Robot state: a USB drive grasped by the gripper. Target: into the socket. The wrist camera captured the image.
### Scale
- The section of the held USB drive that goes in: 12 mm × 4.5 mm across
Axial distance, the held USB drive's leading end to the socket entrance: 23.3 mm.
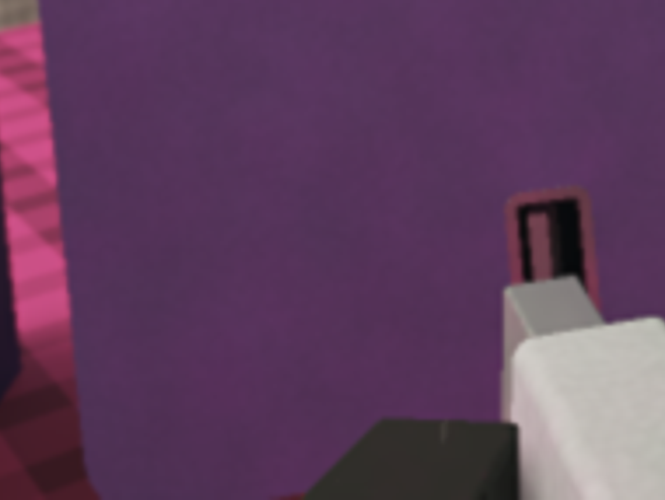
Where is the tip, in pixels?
(538, 376)

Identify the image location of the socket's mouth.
(554, 279)

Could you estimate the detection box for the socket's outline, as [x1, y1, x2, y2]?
[515, 195, 592, 362]

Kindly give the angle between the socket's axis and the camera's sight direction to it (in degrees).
22.6

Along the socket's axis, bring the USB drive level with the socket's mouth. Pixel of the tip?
(553, 231)

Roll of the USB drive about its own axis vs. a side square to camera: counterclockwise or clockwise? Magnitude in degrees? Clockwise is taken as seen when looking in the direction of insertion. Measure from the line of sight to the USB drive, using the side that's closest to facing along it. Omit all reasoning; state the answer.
25.6° clockwise

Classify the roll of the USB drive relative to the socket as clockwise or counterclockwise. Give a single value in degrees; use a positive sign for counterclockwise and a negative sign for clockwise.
-5.9

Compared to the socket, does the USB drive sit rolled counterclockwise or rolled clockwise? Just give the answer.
Clockwise

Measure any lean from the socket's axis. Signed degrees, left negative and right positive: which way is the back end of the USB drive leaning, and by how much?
+15.1°

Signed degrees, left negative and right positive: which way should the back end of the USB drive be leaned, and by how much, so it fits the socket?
-15.1°

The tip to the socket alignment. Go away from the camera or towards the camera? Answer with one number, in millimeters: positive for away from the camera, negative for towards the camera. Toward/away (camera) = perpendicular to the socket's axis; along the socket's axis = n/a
3.6

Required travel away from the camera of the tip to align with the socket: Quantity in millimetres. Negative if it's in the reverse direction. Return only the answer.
3.6
